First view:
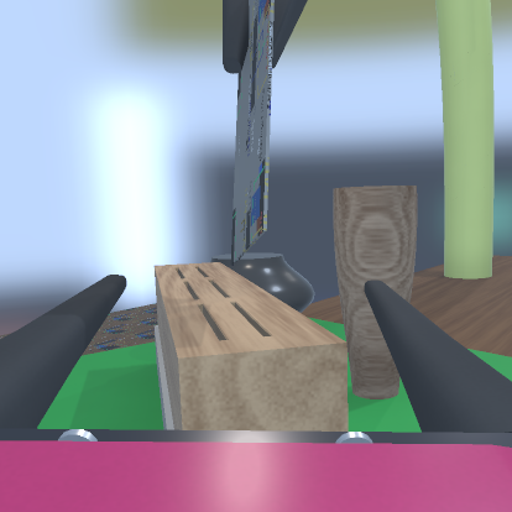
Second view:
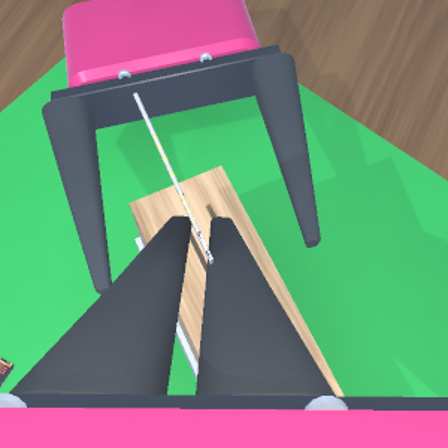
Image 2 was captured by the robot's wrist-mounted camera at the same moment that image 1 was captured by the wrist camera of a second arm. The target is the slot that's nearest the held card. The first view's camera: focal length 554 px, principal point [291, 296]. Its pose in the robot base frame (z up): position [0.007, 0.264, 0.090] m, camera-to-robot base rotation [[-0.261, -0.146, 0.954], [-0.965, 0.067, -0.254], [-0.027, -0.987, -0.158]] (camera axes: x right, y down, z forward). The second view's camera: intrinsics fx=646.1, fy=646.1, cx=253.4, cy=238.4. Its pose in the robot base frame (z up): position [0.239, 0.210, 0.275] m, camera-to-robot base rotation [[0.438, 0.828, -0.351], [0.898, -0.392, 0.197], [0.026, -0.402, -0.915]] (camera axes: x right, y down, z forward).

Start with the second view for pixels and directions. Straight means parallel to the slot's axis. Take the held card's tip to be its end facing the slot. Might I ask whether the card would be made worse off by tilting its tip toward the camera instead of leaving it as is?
No

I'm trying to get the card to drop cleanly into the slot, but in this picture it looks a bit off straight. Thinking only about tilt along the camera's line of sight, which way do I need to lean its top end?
Away from the camera

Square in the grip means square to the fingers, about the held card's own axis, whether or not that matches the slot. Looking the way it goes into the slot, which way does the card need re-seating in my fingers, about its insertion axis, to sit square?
Clockwise

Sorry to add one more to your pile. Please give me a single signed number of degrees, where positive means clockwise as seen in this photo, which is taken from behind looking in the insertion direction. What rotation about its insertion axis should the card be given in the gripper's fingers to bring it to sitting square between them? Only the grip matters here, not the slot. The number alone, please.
26

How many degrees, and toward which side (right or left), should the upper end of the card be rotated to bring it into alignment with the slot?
2° to the right

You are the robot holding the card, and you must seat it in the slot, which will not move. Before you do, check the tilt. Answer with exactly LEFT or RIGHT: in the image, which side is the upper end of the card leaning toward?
LEFT
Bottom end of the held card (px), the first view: [245, 251]
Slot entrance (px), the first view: [247, 315]
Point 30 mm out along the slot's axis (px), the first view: [243, 211]
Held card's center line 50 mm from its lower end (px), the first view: [251, 84]
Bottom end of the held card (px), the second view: [209, 258]
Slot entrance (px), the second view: [212, 278]
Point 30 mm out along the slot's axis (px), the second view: [208, 245]
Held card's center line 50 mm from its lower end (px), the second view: [200, 237]
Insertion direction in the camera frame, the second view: [-0.03, 0.40, 0.92]
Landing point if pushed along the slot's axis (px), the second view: [211, 278]
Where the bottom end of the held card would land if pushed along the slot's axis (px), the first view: [248, 315]
